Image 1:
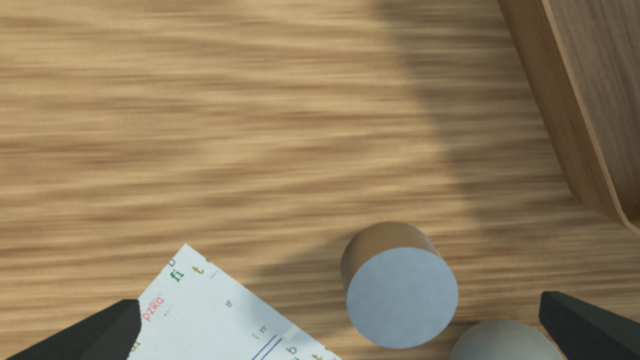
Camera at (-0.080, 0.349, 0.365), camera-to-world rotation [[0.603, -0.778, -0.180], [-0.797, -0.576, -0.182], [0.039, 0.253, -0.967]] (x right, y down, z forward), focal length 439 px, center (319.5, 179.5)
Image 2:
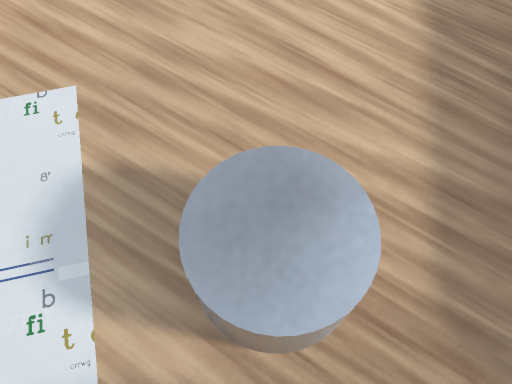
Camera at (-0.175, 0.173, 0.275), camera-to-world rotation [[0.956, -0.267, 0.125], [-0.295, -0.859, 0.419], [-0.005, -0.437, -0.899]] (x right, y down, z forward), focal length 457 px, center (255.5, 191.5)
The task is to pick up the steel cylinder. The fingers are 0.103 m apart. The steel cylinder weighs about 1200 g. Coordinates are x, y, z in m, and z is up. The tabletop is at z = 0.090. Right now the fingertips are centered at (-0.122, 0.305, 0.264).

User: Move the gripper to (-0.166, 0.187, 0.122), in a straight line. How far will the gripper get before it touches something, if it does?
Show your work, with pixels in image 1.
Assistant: Path of the gripper's tip: (343, 308) to (426, 335)
Height above the table: 0.174 m to 0.032 m
After 0.173 m, a finger hits the ball at (512, 339).
Answer: About 0.173 m
